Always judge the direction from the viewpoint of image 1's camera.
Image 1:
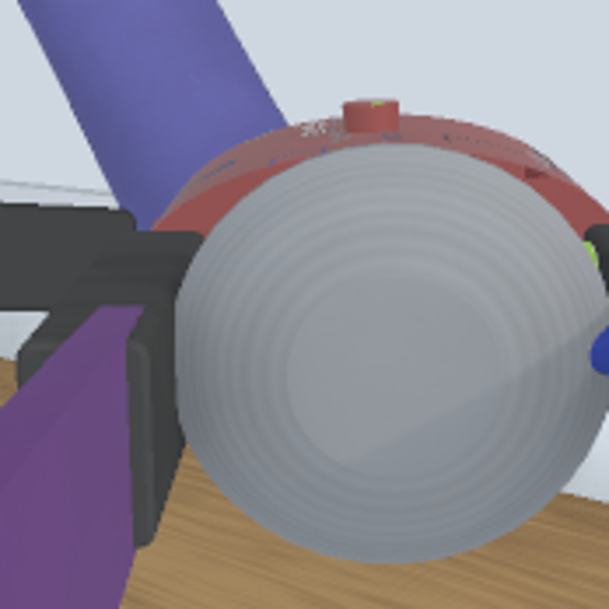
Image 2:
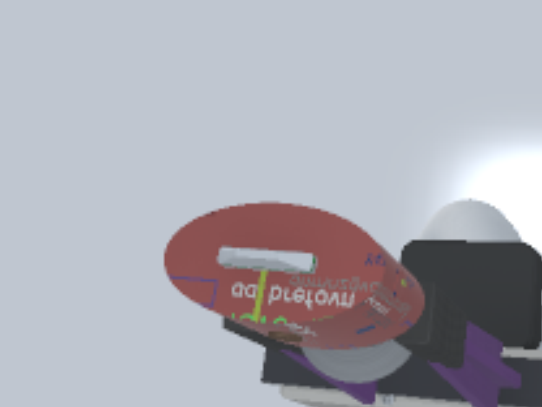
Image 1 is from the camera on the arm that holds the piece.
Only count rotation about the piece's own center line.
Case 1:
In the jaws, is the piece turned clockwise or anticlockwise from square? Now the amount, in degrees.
2 deg anticlockwise
